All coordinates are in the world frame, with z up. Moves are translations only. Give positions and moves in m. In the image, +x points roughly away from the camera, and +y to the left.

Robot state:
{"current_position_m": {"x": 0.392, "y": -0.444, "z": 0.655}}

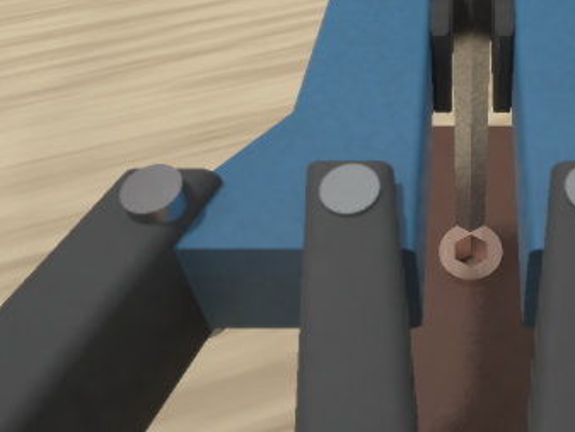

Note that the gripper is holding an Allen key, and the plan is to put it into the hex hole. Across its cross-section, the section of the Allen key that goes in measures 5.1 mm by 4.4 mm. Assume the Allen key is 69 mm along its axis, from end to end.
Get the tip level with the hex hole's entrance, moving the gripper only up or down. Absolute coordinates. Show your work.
Now at {"x": 0.392, "y": -0.444, "z": 0.655}
Move by {"x": 0.000, "y": 0.000, "z": -0.009}
x: 0.392 + 0.000 = 0.392
y: -0.444 + 0.000 = -0.444
z: 0.655 - 0.009 = 0.646
So: {"x": 0.392, "y": -0.444, "z": 0.646}
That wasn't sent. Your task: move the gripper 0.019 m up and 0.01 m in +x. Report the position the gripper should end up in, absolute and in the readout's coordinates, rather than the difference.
{"x": 0.402, "y": -0.444, "z": 0.674}
